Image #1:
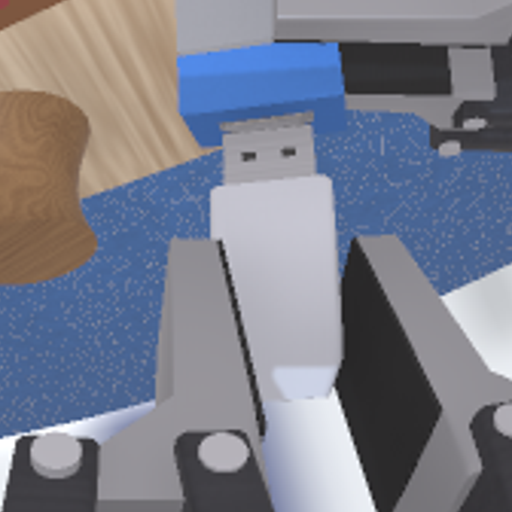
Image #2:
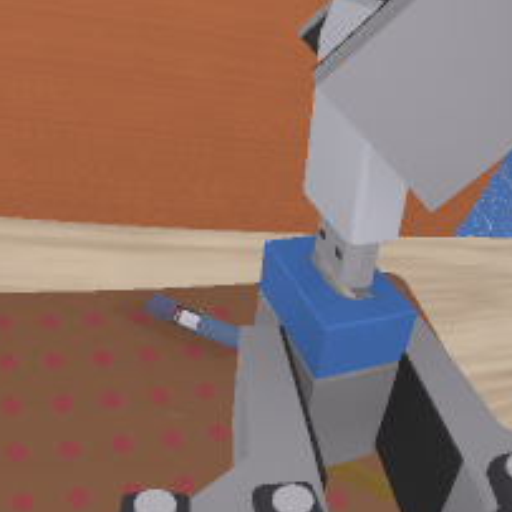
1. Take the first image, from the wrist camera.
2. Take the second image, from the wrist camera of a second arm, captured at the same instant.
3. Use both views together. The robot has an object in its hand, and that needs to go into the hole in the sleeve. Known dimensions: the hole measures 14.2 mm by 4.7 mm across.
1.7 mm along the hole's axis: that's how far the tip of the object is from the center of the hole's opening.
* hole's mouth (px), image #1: (267, 123)
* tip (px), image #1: (268, 133)
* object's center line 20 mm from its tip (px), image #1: (275, 257)
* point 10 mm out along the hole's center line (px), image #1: (271, 183)
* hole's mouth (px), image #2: (337, 273)
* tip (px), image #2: (338, 264)
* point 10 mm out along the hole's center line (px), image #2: (346, 219)
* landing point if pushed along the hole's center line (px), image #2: (337, 273)
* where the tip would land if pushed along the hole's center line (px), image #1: (267, 123)
